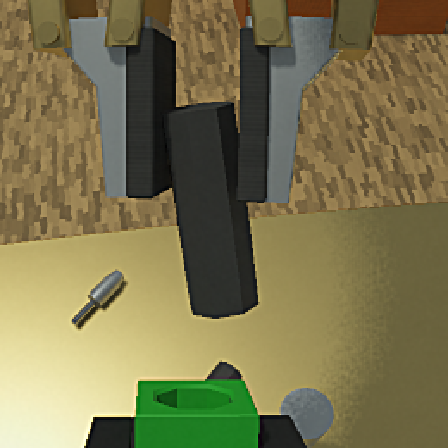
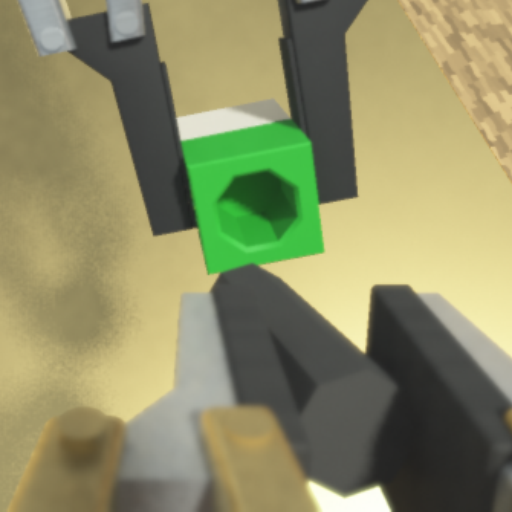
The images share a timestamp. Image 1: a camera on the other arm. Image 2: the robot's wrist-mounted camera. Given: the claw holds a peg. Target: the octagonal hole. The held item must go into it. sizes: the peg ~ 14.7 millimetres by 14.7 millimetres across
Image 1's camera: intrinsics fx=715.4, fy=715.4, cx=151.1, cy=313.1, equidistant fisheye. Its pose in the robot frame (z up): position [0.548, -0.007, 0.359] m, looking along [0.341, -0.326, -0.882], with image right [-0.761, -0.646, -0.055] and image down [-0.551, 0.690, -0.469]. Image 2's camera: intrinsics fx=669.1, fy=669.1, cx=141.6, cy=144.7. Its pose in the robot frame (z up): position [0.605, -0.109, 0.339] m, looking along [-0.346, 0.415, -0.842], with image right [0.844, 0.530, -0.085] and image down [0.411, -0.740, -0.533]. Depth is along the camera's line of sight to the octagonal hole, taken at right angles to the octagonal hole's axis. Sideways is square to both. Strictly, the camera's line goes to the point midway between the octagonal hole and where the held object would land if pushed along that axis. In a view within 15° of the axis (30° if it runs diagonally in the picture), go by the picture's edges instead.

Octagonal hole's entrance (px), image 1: [194, 395]
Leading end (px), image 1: [224, 304]
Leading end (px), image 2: [246, 305]
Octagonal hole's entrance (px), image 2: [257, 211]
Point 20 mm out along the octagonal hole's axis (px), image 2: [279, 257]
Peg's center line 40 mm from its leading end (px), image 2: [341, 418]
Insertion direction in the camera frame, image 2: [-0.02, -0.31, 0.95]
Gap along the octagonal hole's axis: 18.1 mm
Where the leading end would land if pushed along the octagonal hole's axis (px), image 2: [231, 258]
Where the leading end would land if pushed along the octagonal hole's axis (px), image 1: [222, 383]
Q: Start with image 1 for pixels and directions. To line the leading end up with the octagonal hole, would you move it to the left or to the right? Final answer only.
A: Left
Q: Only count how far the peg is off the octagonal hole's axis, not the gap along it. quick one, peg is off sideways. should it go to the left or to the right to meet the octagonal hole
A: to the left
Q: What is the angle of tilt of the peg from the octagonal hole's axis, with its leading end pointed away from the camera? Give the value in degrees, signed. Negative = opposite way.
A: 10.8
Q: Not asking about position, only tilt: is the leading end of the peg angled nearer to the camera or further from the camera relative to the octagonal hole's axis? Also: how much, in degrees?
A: Further, 10.8°
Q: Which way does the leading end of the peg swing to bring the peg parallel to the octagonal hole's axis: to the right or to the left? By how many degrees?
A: Left, 8.2°
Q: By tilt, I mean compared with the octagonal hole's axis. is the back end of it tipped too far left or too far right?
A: left
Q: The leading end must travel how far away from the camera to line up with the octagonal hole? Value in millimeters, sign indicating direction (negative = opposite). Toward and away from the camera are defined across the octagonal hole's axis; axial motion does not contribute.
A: -9.8
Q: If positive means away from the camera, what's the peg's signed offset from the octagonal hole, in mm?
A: +9.8 mm
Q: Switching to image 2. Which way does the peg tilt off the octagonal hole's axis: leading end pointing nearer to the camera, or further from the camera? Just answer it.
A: Further
